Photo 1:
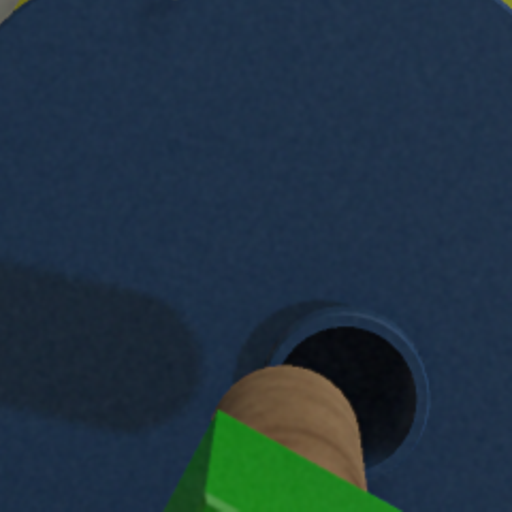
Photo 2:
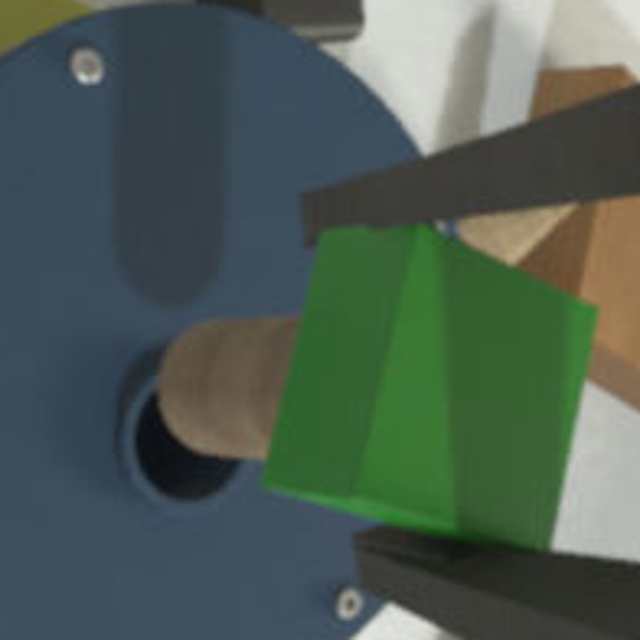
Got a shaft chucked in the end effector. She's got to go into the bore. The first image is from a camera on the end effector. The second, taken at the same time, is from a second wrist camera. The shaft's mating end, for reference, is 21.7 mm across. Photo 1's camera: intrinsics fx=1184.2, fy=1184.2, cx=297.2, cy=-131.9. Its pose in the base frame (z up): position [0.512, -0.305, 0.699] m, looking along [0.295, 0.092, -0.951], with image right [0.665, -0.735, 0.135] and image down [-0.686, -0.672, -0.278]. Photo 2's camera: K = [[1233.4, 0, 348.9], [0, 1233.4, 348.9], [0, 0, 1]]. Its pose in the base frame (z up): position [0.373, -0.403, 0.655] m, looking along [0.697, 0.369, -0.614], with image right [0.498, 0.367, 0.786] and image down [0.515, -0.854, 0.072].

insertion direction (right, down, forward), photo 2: [-0.60, 0.01, 0.80]
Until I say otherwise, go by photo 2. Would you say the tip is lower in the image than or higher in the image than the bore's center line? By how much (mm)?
higher, 8.7 mm
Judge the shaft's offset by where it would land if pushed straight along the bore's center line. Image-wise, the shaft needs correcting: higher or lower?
Lower
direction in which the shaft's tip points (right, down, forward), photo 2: [-0.60, 0.01, 0.80]
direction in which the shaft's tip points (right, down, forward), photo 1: [-0.01, 0.04, 1.00]
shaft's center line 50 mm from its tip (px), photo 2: (410, 393)
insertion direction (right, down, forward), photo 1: [-0.01, 0.04, 1.00]
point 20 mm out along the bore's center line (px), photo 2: (254, 443)
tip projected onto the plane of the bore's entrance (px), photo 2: (177, 385)
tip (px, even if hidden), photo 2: (213, 386)
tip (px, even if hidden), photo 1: (283, 438)
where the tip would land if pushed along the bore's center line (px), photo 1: (284, 405)
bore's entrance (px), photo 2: (191, 437)
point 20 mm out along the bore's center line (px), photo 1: (351, 458)
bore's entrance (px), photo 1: (344, 399)
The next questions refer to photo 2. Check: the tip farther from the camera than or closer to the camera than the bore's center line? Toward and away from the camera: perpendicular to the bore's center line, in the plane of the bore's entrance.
closer
